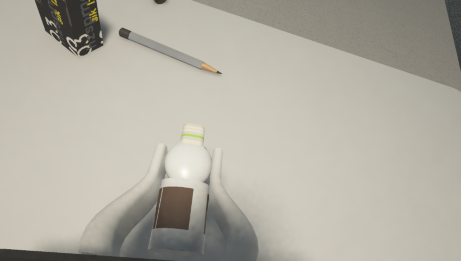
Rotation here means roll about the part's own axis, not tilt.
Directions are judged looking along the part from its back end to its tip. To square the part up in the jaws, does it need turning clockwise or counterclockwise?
counterclockwise

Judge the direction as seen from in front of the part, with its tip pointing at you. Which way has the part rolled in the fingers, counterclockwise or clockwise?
counterclockwise
